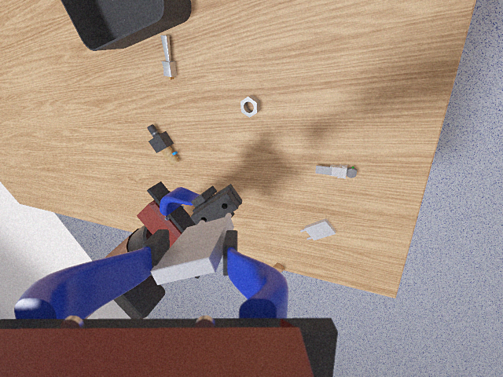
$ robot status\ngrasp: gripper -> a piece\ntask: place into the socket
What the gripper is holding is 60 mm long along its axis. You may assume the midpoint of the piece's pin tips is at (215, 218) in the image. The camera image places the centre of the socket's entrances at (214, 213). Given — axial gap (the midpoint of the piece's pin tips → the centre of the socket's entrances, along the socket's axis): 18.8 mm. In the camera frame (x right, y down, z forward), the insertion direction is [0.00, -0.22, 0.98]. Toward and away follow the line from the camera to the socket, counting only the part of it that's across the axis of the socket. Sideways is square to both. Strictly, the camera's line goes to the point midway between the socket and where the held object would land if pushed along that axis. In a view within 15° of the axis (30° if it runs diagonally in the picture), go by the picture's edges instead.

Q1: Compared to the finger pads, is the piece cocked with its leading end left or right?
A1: right
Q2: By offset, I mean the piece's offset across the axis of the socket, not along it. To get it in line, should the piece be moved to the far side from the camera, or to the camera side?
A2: To the far side from the camera, 4.0 mm.
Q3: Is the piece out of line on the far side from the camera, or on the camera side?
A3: On the camera side, 4.0 mm.
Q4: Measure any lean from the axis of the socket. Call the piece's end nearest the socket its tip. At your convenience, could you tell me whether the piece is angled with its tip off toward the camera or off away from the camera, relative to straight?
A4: Toward
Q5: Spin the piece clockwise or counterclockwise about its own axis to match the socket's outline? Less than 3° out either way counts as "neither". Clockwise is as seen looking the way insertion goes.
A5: counterclockwise
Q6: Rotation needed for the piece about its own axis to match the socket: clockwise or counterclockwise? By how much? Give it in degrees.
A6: 15.4° counterclockwise
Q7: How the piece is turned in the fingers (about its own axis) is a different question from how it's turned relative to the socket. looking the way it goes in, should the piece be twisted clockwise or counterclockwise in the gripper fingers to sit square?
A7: clockwise
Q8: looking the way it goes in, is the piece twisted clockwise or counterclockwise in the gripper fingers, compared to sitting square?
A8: counterclockwise
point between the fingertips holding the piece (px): (198, 243)
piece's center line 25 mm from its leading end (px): (205, 235)
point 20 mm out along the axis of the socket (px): (209, 222)
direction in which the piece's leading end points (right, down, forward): [0.10, -0.29, 0.95]
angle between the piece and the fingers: 9.5°
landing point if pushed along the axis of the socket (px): (219, 210)
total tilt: 7.1°
